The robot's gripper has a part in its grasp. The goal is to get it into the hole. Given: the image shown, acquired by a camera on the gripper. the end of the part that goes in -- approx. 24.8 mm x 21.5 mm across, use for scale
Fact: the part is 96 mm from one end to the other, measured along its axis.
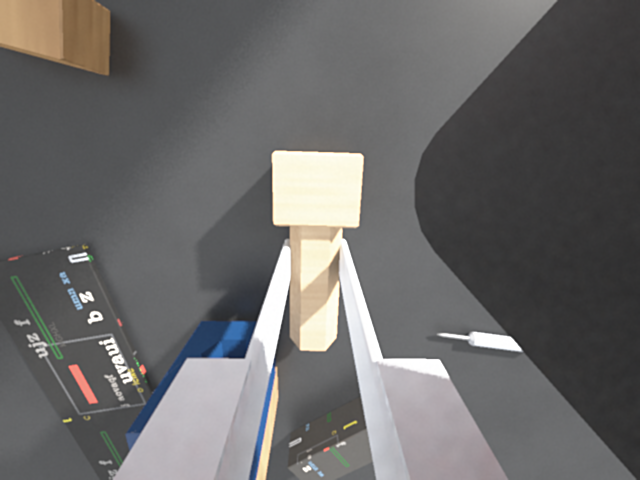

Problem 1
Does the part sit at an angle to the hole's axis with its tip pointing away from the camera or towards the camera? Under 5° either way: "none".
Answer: none
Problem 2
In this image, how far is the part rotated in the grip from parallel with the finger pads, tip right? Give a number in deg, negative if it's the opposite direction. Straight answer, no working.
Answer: -0.8
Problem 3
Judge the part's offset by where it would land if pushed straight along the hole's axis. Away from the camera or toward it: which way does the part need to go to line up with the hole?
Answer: toward
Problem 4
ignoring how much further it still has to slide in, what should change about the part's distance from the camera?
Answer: make it closer
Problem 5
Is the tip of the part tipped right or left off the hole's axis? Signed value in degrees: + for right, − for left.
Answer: -1.1
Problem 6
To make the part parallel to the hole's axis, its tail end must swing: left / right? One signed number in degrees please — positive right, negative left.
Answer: -1.1
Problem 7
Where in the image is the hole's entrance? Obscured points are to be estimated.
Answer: (227, 353)
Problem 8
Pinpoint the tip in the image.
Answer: (312, 338)
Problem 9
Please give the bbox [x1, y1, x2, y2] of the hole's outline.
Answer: [201, 339, 252, 371]
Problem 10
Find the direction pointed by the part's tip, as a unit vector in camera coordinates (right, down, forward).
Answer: [-0.03, 0.96, 0.29]
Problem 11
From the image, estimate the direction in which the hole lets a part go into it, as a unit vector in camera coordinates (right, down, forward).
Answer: [-0.02, 0.95, 0.31]
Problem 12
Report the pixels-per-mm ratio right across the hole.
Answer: 2.1
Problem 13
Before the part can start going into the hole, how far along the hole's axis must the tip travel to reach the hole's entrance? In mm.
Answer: 0.5 mm
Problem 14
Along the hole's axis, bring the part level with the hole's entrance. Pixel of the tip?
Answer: (312, 339)
